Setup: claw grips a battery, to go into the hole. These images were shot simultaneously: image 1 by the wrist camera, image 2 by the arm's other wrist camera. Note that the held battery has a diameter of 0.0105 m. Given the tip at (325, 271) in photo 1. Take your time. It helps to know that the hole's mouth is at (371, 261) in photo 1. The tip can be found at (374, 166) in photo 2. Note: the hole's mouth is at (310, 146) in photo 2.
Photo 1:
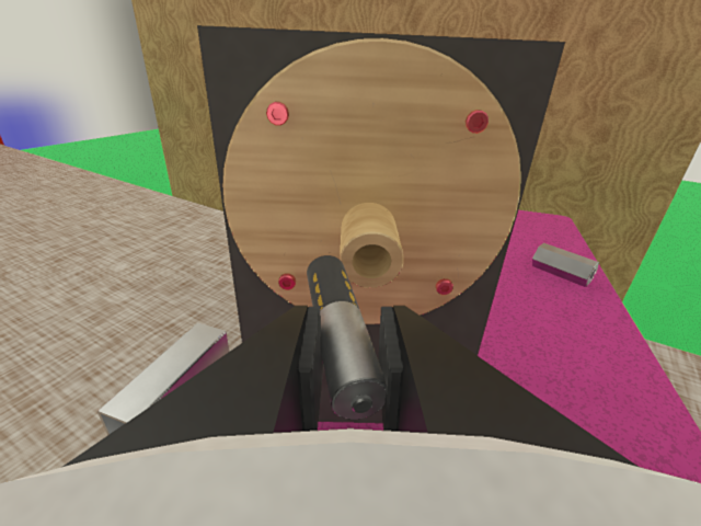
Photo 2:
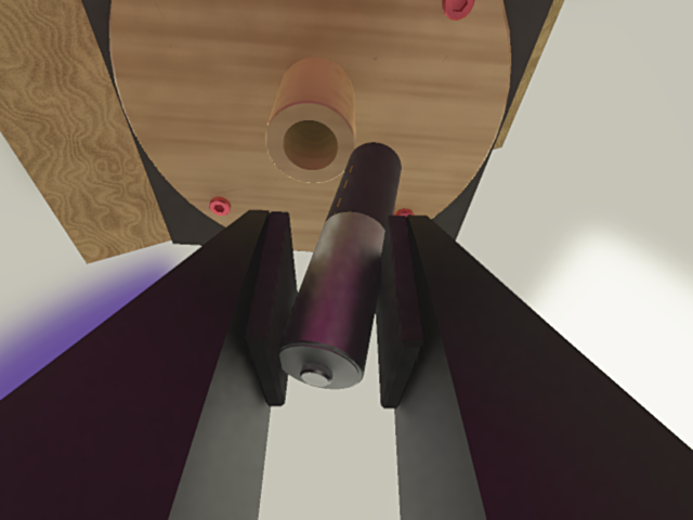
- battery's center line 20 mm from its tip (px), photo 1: (337, 316)
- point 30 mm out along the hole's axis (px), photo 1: (378, 329)
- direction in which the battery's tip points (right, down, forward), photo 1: [-0.20, -0.49, 0.85]
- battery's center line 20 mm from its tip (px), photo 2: (356, 232)
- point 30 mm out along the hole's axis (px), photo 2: (296, 250)
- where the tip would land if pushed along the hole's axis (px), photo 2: (373, 150)
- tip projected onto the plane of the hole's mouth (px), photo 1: (326, 260)
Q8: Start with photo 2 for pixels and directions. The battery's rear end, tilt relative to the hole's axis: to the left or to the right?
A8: left
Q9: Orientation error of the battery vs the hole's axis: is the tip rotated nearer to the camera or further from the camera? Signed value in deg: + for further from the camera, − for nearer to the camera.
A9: 0.7
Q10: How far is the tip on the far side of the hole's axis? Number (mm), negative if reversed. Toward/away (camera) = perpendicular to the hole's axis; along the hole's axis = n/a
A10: 0.5
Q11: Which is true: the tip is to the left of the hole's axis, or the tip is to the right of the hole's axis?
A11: right
